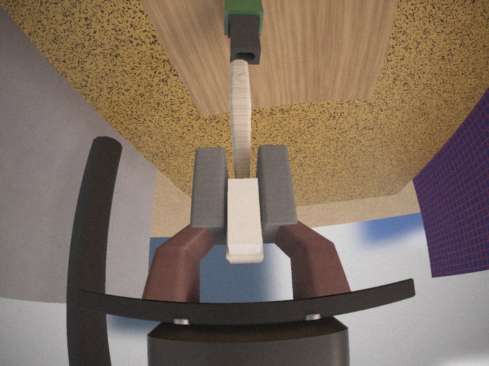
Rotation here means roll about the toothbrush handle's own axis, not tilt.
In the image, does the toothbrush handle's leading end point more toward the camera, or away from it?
away
